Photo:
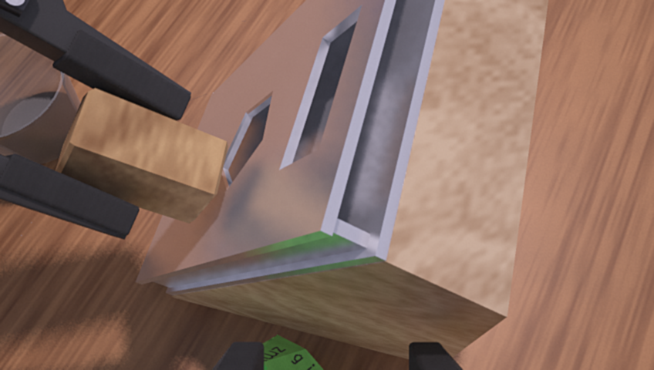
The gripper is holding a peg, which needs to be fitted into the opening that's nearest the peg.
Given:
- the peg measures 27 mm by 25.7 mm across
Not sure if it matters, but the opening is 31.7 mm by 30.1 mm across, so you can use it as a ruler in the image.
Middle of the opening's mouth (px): (245, 139)
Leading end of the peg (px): (208, 179)
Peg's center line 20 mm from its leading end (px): (143, 156)
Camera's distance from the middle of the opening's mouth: 17.3 cm
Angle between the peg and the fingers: 9°
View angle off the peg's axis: 74°
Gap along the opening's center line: 5 mm
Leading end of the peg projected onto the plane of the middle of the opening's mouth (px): (224, 186)

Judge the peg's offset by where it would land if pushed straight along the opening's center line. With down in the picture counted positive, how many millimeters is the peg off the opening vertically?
16 mm

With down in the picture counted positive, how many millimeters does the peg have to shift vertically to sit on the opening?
-16 mm

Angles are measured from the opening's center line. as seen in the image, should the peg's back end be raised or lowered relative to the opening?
it should be raised.

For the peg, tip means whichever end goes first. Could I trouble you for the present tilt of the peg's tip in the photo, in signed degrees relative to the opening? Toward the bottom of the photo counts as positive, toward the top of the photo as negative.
-4°

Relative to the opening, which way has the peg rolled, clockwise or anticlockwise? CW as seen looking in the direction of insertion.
Clockwise

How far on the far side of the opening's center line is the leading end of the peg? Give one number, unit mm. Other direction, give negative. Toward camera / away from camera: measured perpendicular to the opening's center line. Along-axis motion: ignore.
-3

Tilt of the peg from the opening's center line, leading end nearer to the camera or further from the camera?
Further

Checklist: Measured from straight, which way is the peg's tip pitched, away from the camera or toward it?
The tip is pitched 4° away from the camera.
